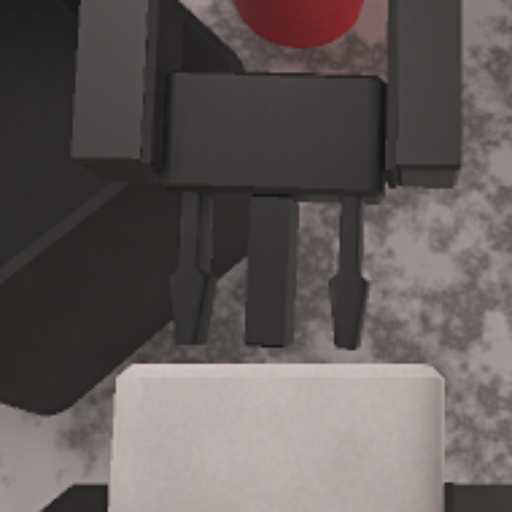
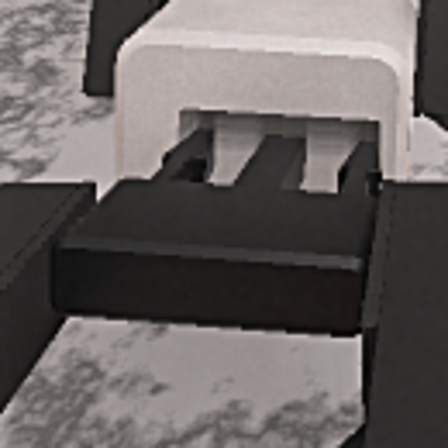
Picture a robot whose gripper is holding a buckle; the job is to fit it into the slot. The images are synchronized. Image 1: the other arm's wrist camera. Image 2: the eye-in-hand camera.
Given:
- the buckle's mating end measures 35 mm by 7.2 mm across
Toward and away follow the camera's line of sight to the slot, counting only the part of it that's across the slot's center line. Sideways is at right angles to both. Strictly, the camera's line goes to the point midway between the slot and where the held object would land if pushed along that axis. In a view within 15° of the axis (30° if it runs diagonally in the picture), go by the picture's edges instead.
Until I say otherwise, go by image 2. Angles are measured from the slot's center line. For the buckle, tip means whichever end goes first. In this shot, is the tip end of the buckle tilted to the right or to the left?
It's tilted to the right.
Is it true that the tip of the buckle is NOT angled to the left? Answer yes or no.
yes
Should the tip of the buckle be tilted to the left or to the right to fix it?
The tip should be tilted to the left.
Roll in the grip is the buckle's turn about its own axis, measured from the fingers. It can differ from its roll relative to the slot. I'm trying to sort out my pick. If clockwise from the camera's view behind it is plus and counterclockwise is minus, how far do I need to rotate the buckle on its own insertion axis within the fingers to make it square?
-4°
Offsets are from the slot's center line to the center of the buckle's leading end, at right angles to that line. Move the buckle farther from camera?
No
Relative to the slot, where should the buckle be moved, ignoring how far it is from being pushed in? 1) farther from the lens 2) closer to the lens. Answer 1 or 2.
2
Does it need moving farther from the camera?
No.
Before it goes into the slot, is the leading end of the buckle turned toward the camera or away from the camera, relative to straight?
away
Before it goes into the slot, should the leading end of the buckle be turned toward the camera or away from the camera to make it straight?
toward
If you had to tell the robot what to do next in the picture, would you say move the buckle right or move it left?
I'd say move it left.
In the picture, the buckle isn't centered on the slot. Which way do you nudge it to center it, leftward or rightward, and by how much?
Leftward, 2.4 mm
